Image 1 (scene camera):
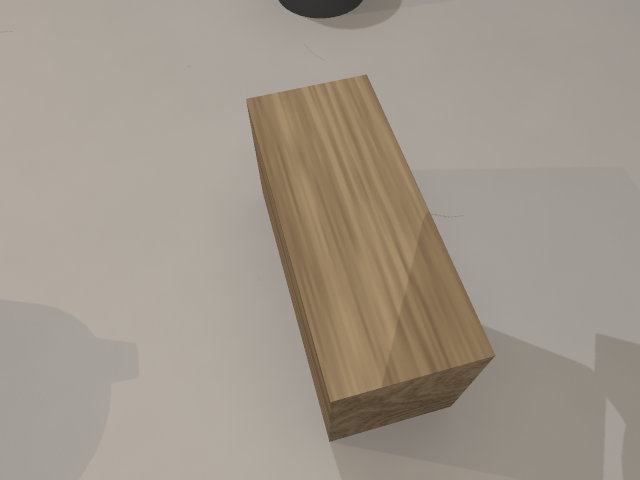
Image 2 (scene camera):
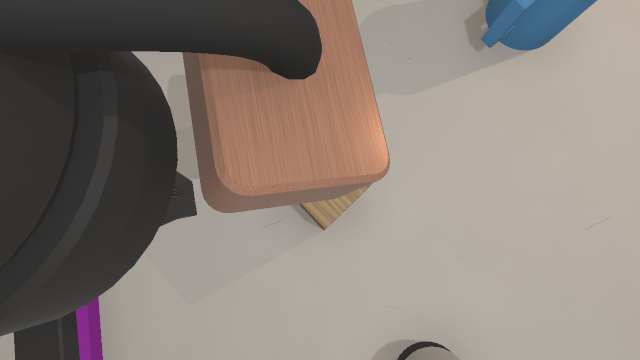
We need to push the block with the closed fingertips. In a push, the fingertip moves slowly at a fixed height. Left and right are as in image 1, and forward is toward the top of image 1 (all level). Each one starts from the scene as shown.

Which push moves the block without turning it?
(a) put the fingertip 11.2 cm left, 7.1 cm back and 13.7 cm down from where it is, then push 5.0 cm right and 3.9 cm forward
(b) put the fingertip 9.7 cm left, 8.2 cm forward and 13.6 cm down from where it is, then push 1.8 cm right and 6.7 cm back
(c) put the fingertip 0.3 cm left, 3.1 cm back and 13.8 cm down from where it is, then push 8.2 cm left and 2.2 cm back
(b)

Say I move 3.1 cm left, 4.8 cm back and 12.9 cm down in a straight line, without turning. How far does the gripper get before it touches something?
About 10.9 cm

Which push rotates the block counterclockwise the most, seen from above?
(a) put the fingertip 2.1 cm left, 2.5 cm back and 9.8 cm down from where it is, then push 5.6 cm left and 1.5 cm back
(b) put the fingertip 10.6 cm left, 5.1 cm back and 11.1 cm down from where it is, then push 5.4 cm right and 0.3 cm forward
(b)

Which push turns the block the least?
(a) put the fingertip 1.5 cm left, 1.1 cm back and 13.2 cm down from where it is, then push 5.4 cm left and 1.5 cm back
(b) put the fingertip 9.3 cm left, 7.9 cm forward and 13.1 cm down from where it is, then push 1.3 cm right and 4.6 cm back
(b)
